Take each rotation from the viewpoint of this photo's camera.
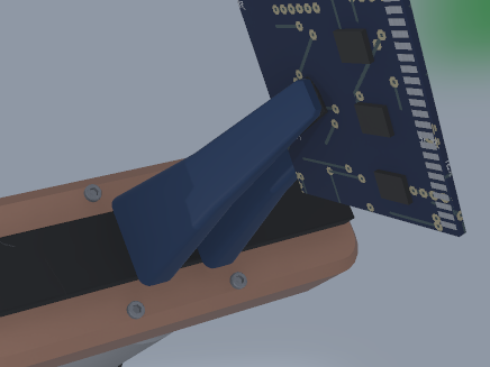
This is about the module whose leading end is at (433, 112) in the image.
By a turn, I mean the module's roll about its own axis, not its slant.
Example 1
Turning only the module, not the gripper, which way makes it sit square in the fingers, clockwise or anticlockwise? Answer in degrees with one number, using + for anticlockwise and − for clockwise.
-20
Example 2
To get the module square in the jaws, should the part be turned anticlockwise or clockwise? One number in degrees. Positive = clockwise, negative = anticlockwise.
20
